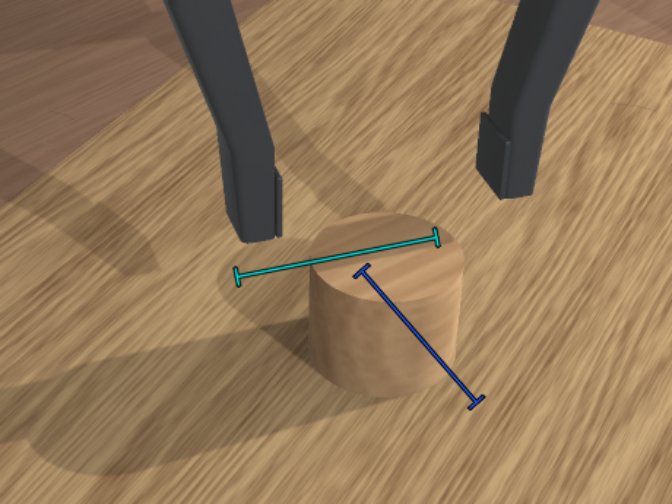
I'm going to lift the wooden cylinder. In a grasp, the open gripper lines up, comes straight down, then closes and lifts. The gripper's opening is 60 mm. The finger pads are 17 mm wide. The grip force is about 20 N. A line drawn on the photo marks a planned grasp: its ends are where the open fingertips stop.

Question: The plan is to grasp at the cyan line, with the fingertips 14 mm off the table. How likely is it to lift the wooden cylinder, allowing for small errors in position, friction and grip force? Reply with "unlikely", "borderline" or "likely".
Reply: unlikely
